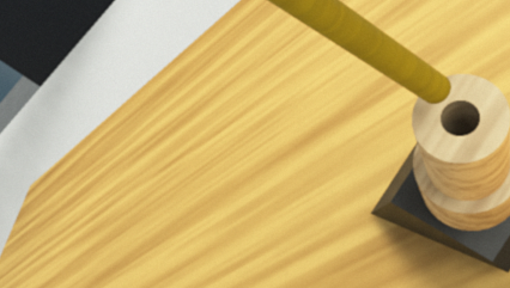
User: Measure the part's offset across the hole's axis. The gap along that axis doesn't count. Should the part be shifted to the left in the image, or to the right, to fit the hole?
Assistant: It should be shifted to the right.
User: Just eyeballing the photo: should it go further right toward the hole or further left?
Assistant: It should go further right.
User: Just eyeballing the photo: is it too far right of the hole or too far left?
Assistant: It's too far left.
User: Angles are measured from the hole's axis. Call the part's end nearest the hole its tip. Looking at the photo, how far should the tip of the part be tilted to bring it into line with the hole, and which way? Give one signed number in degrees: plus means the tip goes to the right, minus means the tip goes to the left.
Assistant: -17.5°
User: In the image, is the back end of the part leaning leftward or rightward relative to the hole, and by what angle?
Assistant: Leftward, 17.5°
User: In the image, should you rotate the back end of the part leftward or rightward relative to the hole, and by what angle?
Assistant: Rightward, 17.5°
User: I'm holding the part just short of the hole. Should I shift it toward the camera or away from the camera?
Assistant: I should shift it toward the camera.
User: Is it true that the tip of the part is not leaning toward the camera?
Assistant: No
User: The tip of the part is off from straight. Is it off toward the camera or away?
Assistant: toward
